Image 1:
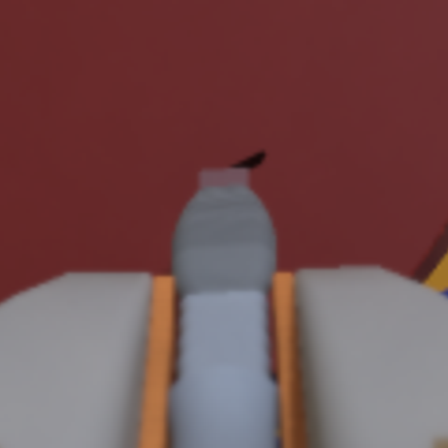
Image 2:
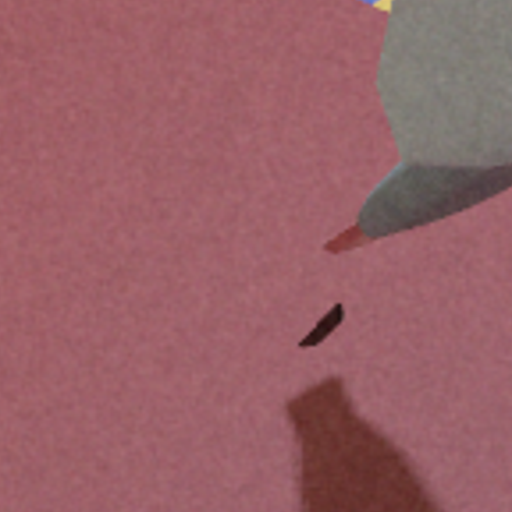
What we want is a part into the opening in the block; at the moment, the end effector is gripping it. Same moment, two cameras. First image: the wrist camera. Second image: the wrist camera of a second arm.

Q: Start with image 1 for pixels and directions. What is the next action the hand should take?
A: Tilt the part's tail end 12° to the left and 28° toward the top of the picture, pivoting on its tip. Roll it 24° anticlockwise, as seen from its tail end. Shift the part 1.2 mm toward the top of the picture. Then guide it straight in.
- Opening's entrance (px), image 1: (244, 166)
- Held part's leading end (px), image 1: (223, 172)
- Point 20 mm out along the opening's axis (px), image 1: (194, 153)
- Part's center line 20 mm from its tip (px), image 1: (223, 274)
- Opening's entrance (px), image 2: (324, 327)
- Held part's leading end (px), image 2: (348, 244)
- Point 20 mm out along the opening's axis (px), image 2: (353, 123)
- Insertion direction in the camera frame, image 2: [0.00, 0.55, 0.83]
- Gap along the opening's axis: 9.8 mm
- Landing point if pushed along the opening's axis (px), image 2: (335, 337)
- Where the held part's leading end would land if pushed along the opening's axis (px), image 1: (246, 177)
